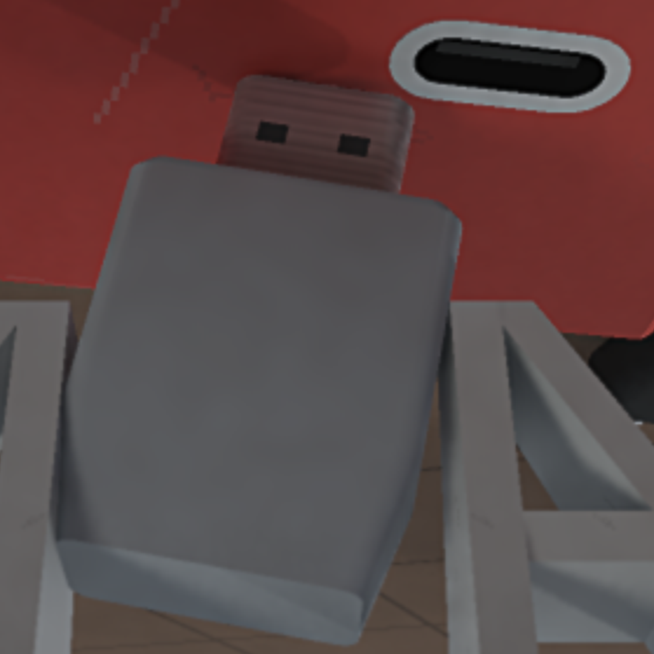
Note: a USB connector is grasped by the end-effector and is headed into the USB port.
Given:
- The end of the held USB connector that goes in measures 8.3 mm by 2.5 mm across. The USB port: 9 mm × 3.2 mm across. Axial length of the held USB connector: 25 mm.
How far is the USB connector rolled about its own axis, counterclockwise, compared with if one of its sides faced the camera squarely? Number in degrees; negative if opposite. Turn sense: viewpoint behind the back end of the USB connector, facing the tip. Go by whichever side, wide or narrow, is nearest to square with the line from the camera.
7
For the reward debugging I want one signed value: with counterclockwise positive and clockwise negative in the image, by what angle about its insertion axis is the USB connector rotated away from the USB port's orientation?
10°
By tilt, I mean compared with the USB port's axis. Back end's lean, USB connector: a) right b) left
b
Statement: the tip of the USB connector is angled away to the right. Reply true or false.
true
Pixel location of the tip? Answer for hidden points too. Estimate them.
(325, 98)
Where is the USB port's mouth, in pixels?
(510, 67)
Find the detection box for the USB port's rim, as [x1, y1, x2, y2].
[413, 36, 606, 97]
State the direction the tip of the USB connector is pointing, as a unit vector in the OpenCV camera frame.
[0.20, -0.86, 0.46]
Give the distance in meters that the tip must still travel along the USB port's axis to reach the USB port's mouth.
0.0009 m
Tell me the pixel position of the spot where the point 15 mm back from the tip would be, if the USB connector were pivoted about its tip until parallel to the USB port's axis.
(331, 382)
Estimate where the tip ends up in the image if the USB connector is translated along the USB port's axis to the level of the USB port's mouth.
(325, 83)
